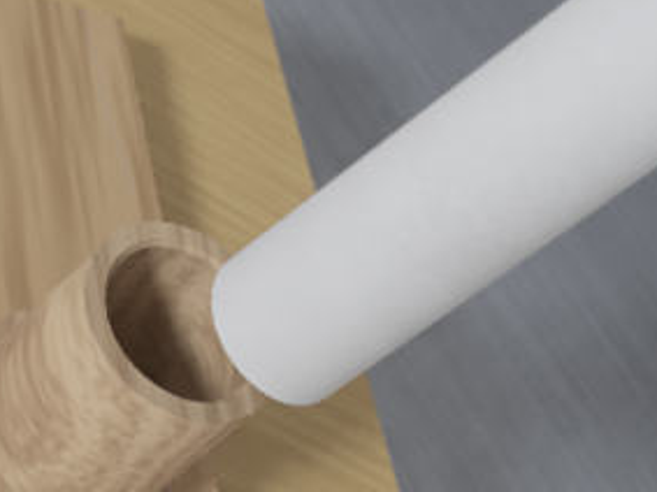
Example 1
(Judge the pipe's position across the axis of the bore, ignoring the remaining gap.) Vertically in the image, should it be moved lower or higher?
Higher
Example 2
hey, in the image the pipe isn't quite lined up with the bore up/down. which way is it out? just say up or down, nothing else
down
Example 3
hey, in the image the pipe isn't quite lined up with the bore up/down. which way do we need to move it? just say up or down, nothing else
up
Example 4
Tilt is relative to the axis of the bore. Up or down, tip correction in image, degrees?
Down 4°
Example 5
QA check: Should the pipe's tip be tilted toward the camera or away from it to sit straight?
The tip should be tilted 2° away from the camera.
